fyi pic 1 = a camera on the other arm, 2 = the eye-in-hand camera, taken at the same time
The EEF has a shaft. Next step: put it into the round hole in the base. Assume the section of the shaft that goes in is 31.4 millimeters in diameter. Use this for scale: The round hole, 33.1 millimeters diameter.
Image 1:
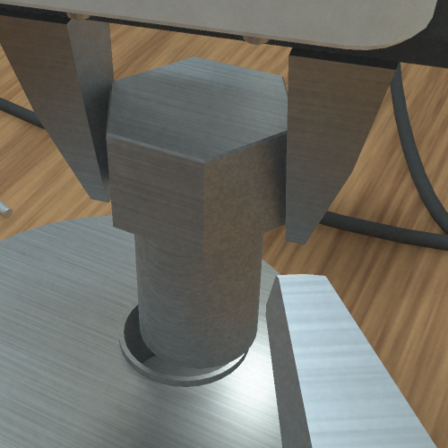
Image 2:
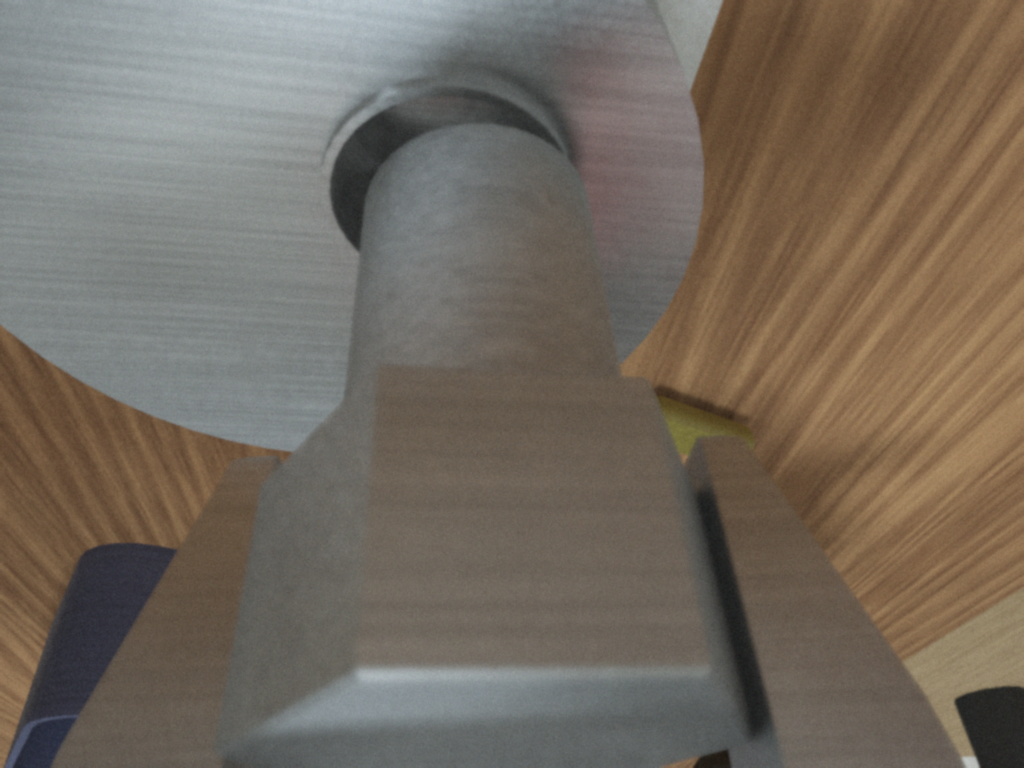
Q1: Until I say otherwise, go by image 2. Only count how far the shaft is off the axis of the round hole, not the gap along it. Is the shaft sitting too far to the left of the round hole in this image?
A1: No
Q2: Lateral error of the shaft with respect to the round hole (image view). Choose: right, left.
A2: Right
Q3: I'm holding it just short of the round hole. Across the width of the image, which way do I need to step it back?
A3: To the left.
